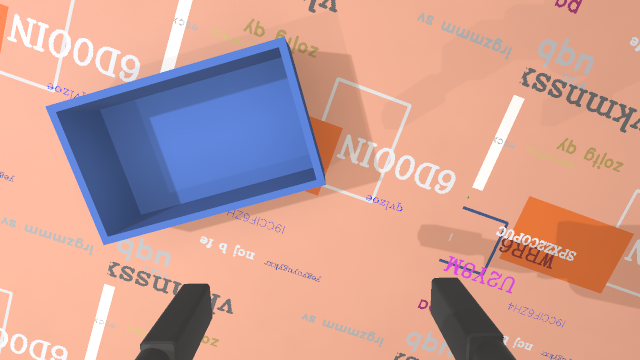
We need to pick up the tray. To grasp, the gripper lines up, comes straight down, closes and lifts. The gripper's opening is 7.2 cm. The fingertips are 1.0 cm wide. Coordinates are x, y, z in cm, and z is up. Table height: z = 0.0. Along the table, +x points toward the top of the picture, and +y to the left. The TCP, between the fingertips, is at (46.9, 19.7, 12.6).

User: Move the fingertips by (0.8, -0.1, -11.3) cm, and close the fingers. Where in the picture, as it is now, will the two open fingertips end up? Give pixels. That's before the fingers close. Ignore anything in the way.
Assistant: (261, 194) and (378, 192)

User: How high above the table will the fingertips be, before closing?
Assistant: 1.4 cm

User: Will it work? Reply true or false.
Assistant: false

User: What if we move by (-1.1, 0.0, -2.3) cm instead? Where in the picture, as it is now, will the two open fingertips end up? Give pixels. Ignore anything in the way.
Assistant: (228, 296) and (411, 291)

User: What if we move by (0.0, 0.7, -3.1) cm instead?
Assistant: (215, 261) and (391, 257)

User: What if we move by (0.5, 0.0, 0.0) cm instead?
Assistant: (210, 288) and (431, 283)

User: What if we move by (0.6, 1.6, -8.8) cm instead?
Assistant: (225, 207) and (355, 204)

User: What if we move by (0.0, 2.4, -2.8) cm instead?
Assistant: (170, 264) and (349, 260)

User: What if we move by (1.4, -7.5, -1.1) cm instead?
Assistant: (431, 247) and (636, 242)

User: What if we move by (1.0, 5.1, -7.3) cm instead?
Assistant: (148, 210) and (289, 206)
